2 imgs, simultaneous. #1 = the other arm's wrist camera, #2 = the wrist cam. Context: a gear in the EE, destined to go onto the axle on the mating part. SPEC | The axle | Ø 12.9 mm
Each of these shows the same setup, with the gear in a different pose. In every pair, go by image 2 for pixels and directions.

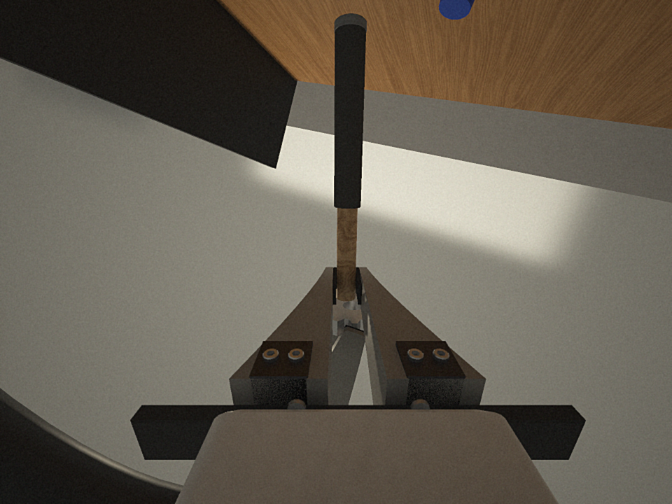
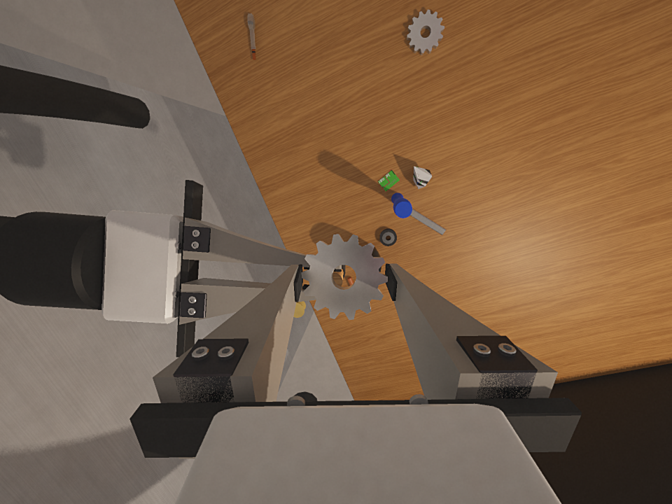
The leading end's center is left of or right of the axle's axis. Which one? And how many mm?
Right, 7.9 mm
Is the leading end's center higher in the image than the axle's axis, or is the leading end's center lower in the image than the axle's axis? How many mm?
Higher, 5.5 mm
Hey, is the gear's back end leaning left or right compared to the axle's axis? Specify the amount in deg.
Left, 3 degrees
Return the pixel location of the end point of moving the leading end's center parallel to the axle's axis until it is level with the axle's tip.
(344, 273)

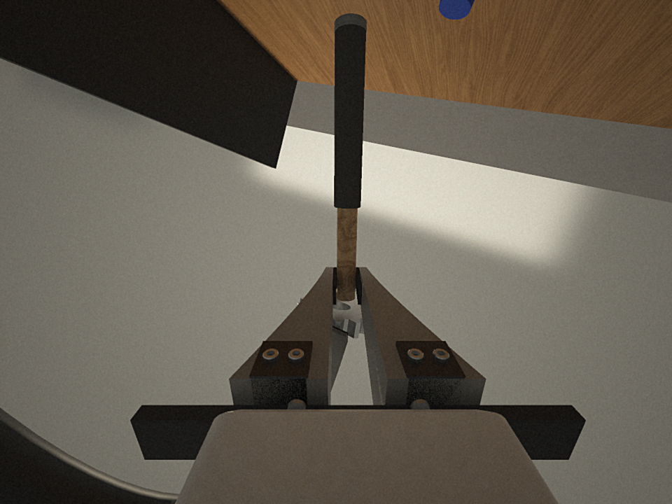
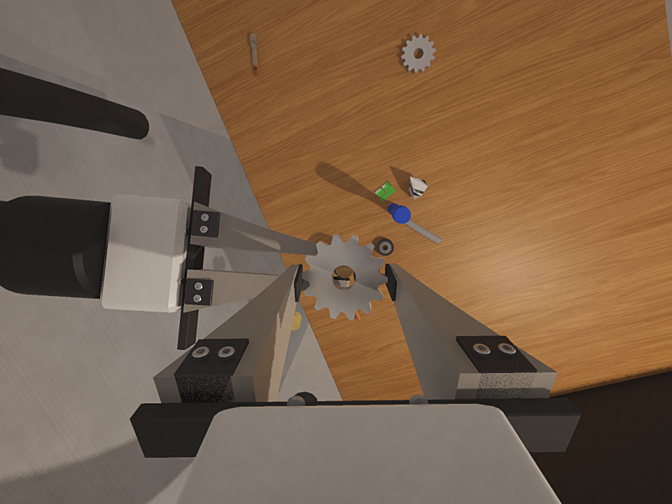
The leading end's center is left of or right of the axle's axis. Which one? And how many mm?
Right, 0.3 mm
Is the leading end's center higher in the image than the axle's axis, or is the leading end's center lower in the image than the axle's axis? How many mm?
Lower, 4.5 mm
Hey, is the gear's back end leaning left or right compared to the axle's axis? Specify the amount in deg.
Left, 8 degrees
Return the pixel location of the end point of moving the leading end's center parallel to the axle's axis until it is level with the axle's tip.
(344, 275)

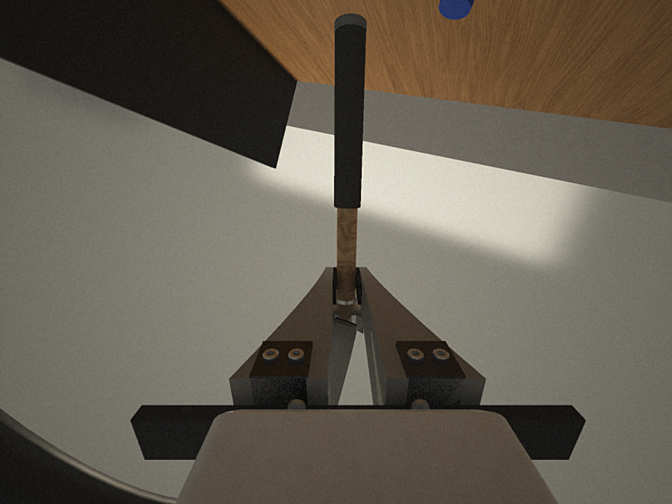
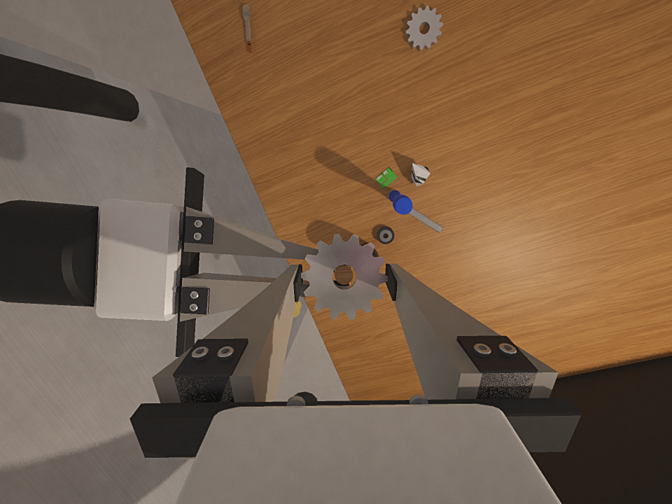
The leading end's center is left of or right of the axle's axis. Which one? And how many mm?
0.0 mm
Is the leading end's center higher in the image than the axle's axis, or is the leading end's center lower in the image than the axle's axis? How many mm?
0.0 mm
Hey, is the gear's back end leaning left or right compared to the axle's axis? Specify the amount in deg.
0 degrees
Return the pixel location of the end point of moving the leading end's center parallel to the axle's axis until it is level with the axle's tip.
(343, 275)

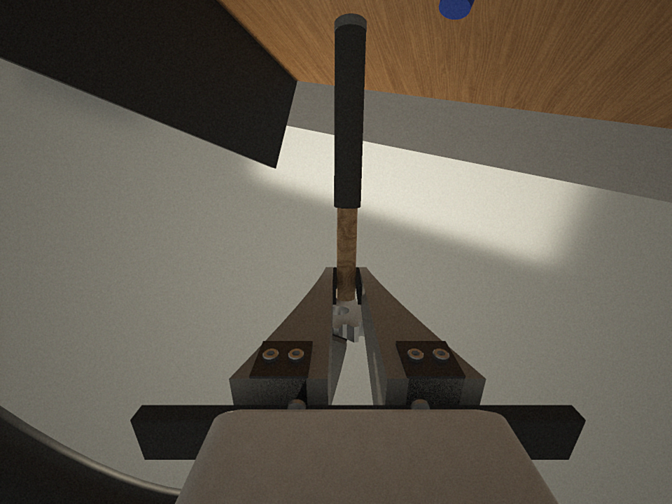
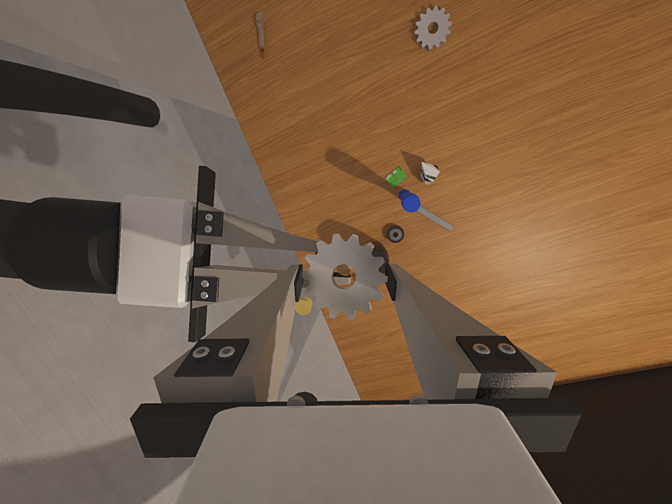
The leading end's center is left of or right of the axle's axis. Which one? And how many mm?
Right, 0.1 mm
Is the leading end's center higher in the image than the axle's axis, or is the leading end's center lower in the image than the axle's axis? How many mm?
Lower, 5.4 mm
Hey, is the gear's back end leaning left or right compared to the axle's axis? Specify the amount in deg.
Left, 5 degrees
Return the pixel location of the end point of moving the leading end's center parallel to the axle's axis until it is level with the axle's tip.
(345, 274)

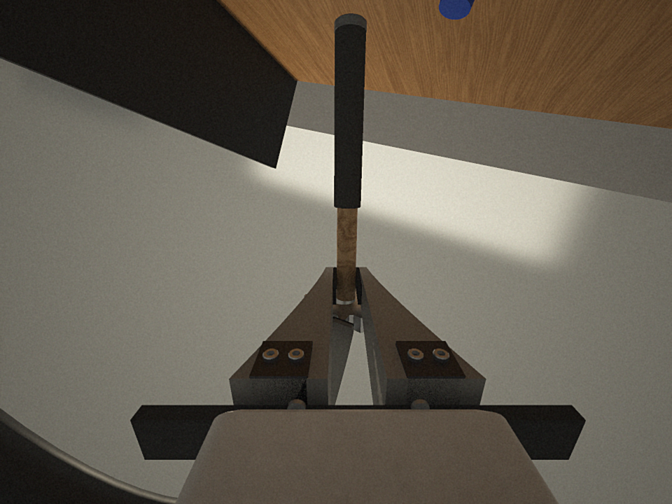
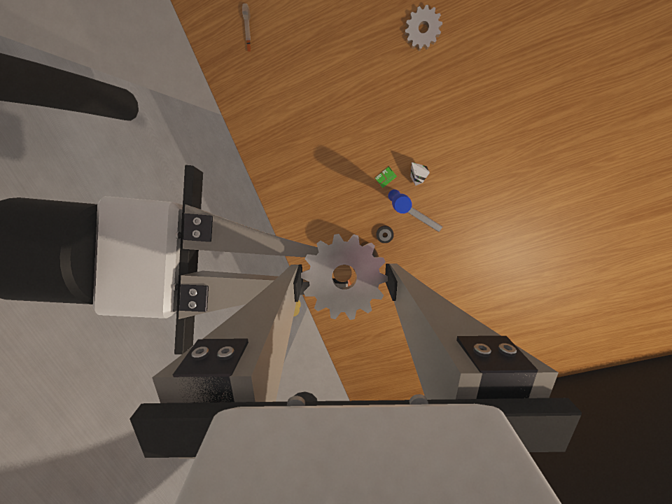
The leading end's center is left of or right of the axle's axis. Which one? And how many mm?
Right, 0.9 mm
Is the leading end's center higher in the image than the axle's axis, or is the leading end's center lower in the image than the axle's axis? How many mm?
Lower, 1.6 mm
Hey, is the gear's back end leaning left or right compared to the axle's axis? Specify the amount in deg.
0 degrees
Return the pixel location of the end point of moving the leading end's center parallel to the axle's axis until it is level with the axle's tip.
(343, 275)

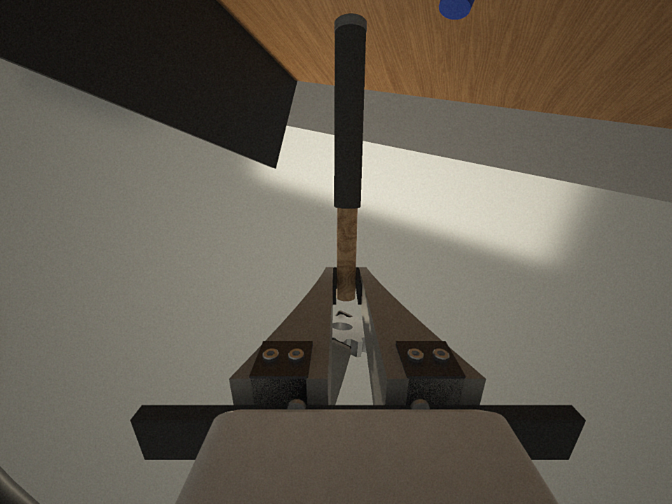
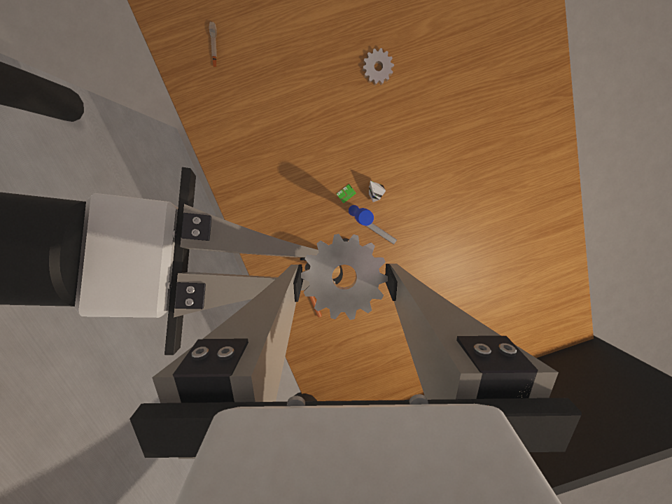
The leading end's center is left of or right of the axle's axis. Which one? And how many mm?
Right, 3.8 mm
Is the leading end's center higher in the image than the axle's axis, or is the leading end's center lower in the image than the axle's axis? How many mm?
Lower, 2.9 mm
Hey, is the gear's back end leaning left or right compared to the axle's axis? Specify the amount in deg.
Left, 11 degrees
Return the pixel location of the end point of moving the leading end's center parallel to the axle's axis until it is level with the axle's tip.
(337, 274)
